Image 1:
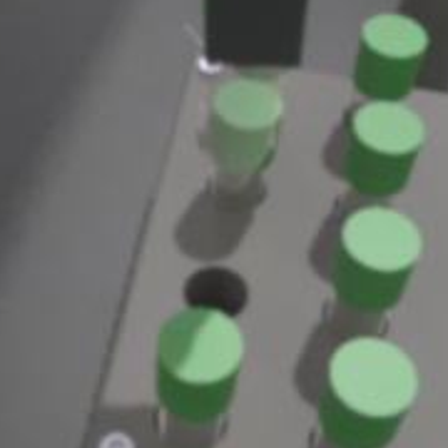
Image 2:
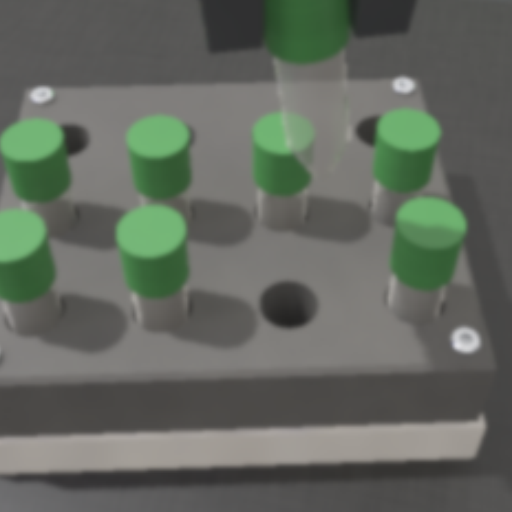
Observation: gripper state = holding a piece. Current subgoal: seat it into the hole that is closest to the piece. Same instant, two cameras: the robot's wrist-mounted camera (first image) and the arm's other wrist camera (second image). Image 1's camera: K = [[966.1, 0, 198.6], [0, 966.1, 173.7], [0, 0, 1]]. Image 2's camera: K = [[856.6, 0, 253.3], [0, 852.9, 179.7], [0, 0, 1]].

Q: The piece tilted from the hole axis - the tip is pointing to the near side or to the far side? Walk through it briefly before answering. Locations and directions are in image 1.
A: Tip at (232, 185)
20 mm back along its center line: (242, 82)
If it were straight, that would be at (244, 94)
The difference has a component of 12.3 px to the far side
At about 4.88 px/mm, that's 12.3 / 4.88 = 2.5 mm
Its top leans asin(2.5 / 20) = 7° that way, so its tip points to the near side
Answer: Near side
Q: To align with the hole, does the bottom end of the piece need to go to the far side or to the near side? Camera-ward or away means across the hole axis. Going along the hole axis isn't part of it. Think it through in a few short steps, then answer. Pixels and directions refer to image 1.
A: Image 1: tip at (232, 185), hole at (216, 293)
Image 2: tip at (322, 175), hole at (288, 304)
Let g be the gap along the axis, d the offset away from image 1's camera, and s the offset to the right in image 1
s ≈ 0.3 mm
In image 1 it looks 16.8 mm out along the axis: 0.56 g + 0.83 d = 16.8
In image 2 it looks 5.2 mm across the axis (right is positive): -0.99 d - 0.14 s = 5.2
Solving: g = 37.8 mm, d = -5.3 mm
Answer: Far side
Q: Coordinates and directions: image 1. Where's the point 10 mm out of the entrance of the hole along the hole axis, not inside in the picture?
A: (220, 262)
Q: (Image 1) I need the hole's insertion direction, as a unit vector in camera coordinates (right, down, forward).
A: [-0.06, 0.65, 0.75]
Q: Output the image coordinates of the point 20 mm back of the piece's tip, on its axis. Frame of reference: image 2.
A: (313, 91)
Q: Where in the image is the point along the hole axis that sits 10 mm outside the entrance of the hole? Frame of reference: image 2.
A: (289, 274)
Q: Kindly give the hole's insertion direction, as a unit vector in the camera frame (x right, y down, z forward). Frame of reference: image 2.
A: [0.01, 0.70, 0.71]
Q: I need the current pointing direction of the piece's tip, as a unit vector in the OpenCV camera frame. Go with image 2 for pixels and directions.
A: [0.13, 0.67, 0.73]
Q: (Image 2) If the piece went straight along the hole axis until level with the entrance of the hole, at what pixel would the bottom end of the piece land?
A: (313, 301)
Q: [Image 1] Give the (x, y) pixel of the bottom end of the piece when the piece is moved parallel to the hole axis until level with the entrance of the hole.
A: (214, 316)
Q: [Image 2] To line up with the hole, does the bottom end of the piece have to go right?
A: No
